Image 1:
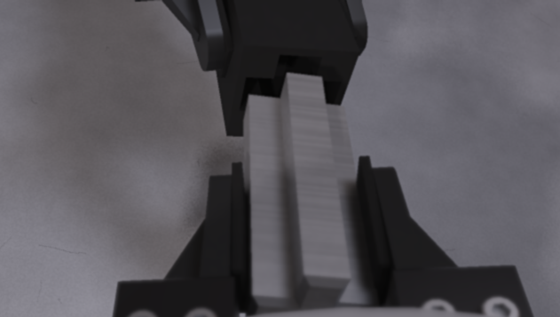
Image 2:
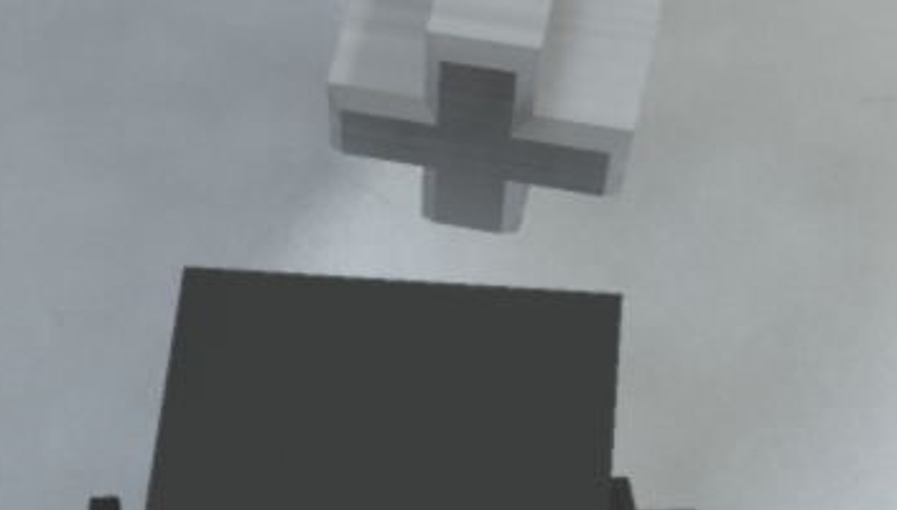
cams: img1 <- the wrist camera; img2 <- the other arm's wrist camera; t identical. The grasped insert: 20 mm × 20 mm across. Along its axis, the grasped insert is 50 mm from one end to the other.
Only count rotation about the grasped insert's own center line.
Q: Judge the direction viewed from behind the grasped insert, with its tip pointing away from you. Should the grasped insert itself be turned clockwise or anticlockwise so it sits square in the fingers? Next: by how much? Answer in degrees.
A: 13° anticlockwise
